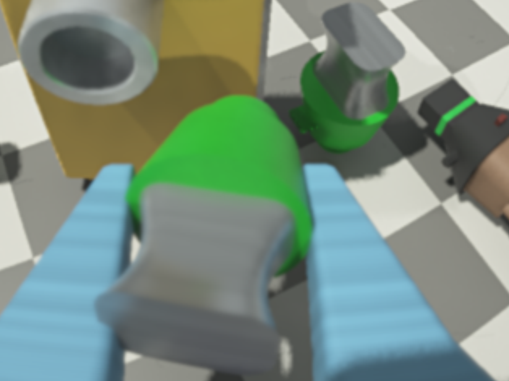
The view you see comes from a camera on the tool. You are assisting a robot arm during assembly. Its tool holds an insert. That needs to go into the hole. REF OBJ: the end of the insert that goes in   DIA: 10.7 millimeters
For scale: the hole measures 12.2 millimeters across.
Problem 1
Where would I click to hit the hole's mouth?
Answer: x=86, y=62
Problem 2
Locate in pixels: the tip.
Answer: x=242, y=126
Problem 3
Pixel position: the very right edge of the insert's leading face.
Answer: x=279, y=133
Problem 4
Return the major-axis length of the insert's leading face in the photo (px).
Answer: 75 px
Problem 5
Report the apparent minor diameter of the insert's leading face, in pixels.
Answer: 58 px
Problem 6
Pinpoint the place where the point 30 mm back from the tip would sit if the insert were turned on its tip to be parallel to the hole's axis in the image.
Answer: x=248, y=348
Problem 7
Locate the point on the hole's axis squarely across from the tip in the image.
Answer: x=83, y=74
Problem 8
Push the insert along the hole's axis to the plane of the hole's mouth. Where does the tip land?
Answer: x=242, y=115
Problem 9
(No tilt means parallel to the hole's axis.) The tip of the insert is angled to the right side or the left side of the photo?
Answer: It is angled to the right side.
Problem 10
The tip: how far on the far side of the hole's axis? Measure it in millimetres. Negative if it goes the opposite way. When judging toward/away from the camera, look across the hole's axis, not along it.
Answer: +8.4
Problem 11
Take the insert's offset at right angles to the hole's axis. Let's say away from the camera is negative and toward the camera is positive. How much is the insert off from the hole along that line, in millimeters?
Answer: -8.4 mm
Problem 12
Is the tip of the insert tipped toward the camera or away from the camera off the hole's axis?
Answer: away
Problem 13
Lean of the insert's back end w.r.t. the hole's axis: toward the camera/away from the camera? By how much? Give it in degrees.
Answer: toward, 16 deg
